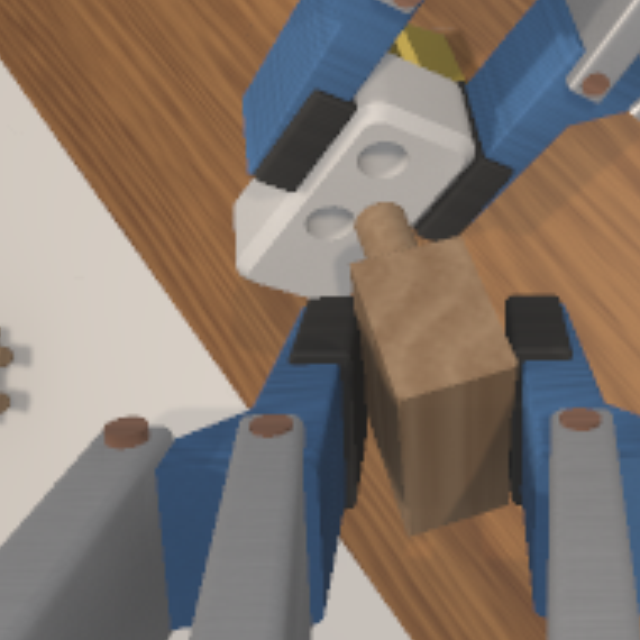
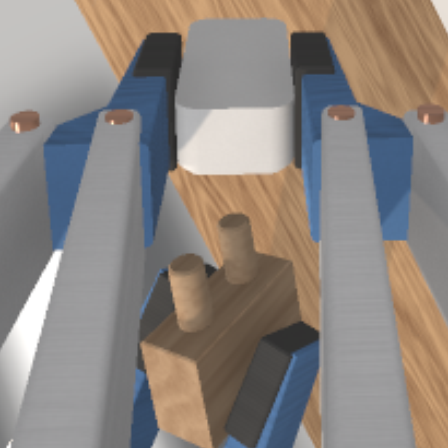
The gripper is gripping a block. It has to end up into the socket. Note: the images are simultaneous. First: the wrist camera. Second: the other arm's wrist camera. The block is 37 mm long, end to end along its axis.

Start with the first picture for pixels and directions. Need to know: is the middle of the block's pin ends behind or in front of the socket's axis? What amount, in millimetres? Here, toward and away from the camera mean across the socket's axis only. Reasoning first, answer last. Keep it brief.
The first picture: tip at (381, 254), socket at (356, 192)
The second picture: tip at (210, 240), socket at (222, 135)
Let g be the gap along the axis, d the offset away from the first picture's camera, and s the offset to the right in the first picture
s ≈ 2.6 mm
In the first picture it looks 9.8 mm out along the axis: 0.72 g + 0.69 d - 0.01 s = 9.8
In the second picture it looks 22.6 mm out along the axis: 0.87 g - 0.38 d + 0.32 s = 22.6
Solving: g = 21.5 mm, d = -8.2 mm
Answer: 8.2 mm in front
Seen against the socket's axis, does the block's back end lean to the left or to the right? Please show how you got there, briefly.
Tip at (381, 254)
30 mm back along its center line: (442, 415)
If it were straight, that would be at (406, 421)
The difference has a component of 37.2 px to the right
At about 7.44 px/mm, that's 37.2 / 7.44 = 5.0 mm
Its back end leans asin(5.0 / 30) = 10° that way, so its tip points to the left
Answer: right
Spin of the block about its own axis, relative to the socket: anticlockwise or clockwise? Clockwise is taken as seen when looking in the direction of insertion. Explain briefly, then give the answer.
Across its tip, its midline runs from (357, 260) to (405, 248)
Matched to the socket, that would run from (361, 250) to (401, 259)
So it's rolled about 35° anticlockwise
Answer: anticlockwise
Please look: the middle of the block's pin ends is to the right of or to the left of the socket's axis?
right
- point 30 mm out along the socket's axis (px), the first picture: (375, 334)
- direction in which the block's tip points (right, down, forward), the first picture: [-0.36, -0.72, 0.60]
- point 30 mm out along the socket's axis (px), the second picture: (224, 248)
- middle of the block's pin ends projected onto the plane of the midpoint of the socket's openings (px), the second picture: (207, 155)
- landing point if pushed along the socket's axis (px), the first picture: (367, 156)
